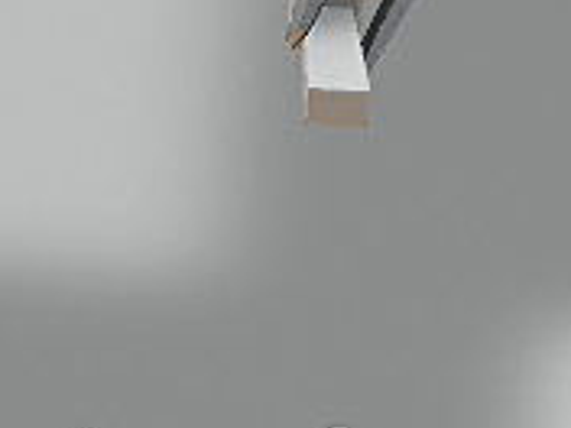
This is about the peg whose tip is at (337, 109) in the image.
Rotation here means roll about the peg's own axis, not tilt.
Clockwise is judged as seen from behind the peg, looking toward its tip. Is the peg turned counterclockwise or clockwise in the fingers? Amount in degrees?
Clockwise, 31.2 deg
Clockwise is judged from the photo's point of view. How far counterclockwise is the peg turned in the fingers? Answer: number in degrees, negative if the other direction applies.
31.2
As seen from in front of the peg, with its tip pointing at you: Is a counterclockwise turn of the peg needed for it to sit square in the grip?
No
